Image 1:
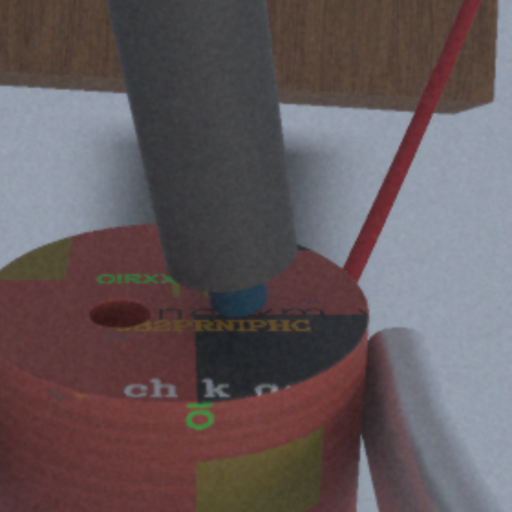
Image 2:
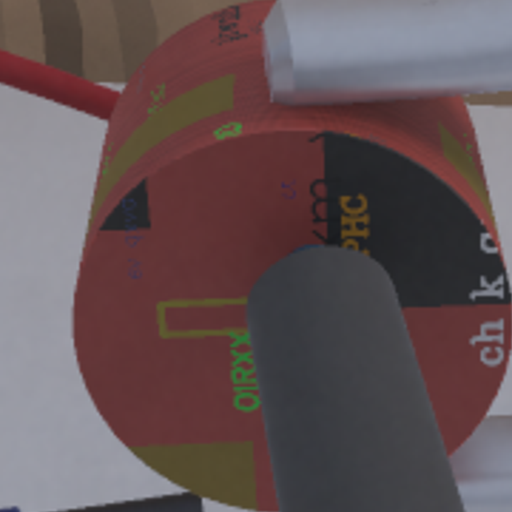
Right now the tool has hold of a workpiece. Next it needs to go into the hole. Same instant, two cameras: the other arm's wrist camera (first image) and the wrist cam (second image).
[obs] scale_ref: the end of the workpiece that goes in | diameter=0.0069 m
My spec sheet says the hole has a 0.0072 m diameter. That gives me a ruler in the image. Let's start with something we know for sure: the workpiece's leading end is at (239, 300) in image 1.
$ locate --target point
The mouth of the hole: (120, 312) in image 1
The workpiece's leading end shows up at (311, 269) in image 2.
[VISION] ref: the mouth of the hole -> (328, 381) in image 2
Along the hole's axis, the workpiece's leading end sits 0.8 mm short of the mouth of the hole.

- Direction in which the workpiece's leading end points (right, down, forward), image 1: [0.17, 0.87, 0.47]

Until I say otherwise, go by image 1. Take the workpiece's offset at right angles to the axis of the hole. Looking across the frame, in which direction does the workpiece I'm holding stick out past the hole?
To the right.
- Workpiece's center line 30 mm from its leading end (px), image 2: (358, 462)

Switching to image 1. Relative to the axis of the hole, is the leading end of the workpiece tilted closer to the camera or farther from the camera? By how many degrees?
Farther, 7°
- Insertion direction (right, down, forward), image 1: [0.00, 0.93, 0.36]
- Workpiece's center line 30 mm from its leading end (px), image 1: (198, 69)
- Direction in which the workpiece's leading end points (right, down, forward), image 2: [-0.19, -0.66, 0.73]
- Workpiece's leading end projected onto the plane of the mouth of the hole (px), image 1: (239, 307)
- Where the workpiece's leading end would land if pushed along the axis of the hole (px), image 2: (311, 266)
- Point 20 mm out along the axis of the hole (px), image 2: (333, 483)
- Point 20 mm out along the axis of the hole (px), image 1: (117, 151)

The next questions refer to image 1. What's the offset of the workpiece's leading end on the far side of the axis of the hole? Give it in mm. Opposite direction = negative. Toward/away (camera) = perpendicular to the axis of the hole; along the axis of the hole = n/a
1.3

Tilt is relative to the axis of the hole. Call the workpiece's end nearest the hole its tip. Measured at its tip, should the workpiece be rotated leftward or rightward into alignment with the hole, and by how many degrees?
Leftward, 10°

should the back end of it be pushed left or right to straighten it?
right

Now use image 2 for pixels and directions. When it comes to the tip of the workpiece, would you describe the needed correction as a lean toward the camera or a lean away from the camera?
Away

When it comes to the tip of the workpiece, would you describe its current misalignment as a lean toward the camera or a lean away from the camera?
Toward
